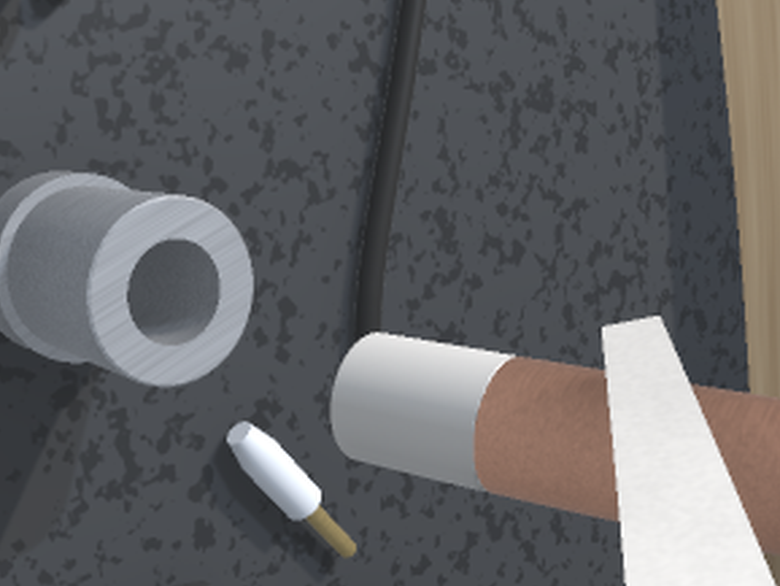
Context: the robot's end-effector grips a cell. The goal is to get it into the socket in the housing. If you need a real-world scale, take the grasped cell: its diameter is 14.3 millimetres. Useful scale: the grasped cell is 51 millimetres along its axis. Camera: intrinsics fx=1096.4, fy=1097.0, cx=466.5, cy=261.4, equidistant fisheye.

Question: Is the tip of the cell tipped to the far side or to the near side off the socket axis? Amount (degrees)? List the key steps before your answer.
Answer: Tip at (367, 396)
30 mm back along its center line: (620, 447)
If it were straight, that would be at (577, 457)
The difference has a component of 47.4 px to the far side
At about 6.24 px/mm, that's 47.4 / 6.24 = 7.6 mm
Its rear end leans asin(7.6 / 30) = 15° that way, so its tip points to the near side
=> 15° to the near side
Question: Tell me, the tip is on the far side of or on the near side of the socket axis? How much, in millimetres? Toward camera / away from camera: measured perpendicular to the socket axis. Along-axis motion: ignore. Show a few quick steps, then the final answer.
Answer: Tip at (367, 396), socket at (174, 292)
Gap along the axis ≈ 41.9 mm
Pushed straight in, it lands at (177, 337)
Its miss has a component of 15.0 px to the far side
Scale that way ≈ 6.12 px/mm
Offset = 15.0 / 6.12 = 2.5 mm
=> 2.5 mm to the far side
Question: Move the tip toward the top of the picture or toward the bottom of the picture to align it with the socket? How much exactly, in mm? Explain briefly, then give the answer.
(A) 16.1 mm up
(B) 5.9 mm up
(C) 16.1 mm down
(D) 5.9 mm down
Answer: Tip at (367, 396), socket at (174, 292)
Gap along the axis ≈ 41.9 mm
Pushed straight in, it lands at (177, 337)
Its miss has a component of 42.6 px toward the bottom of the picture
Scale that way ≈ 7.18 px/mm
Offset = 42.6 / 7.18 = 5.9 mm
=> B
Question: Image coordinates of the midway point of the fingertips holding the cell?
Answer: (649, 433)
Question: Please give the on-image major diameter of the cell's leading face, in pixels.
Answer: 129
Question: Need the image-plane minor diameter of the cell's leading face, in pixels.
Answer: 72
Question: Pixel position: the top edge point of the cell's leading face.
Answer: (381, 333)
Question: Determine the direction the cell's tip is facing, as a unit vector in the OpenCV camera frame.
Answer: [-0.86, -0.11, 0.50]
